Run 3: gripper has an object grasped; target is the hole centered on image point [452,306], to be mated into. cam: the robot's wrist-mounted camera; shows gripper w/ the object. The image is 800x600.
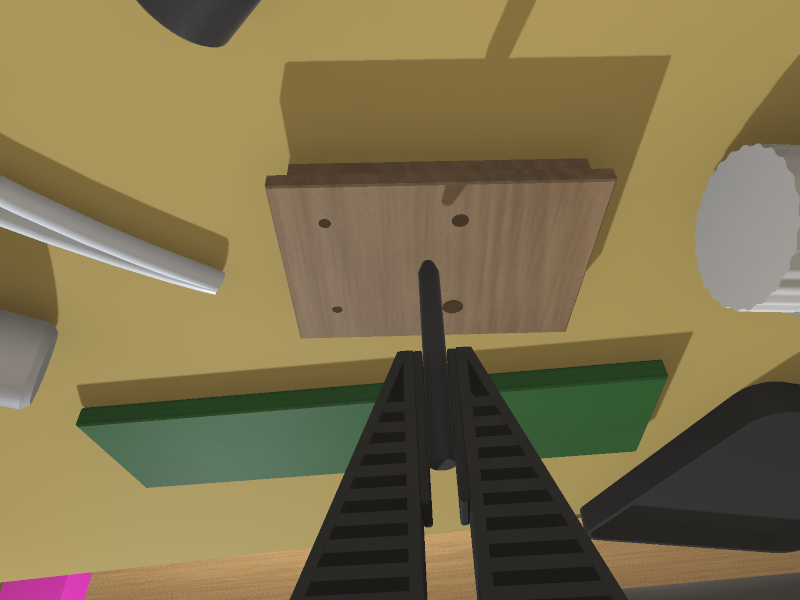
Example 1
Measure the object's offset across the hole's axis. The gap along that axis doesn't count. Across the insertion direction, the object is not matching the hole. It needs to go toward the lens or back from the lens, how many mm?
Back from the lens, 23 mm.
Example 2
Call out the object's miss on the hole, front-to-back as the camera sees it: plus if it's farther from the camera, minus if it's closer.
-23 mm
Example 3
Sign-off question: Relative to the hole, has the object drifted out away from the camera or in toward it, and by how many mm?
In toward the camera, 23 mm
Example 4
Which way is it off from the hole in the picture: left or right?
Left
